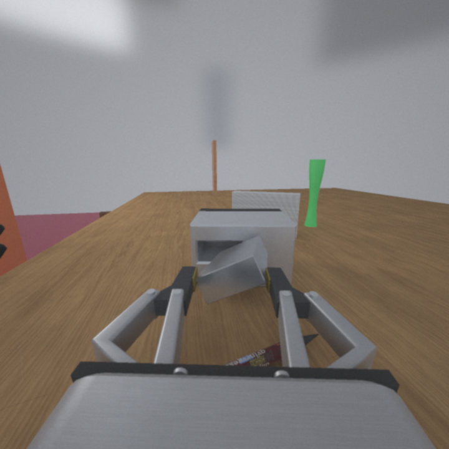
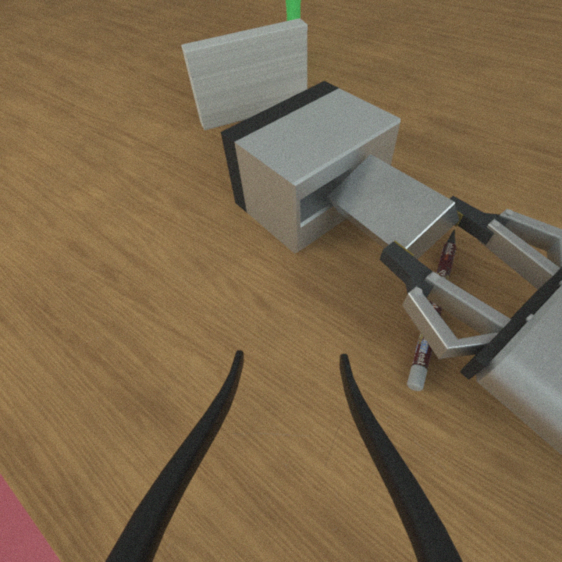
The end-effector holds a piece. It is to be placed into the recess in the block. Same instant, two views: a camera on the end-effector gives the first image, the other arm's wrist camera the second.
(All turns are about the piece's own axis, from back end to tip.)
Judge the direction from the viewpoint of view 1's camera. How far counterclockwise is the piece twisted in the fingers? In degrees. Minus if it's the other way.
25

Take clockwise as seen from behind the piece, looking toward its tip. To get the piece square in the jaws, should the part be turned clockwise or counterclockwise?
Clockwise

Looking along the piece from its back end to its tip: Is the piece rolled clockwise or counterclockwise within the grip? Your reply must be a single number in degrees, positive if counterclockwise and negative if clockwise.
25

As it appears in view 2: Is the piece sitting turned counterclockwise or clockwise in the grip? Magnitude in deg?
25 degrees counterclockwise

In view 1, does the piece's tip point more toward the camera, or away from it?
Away
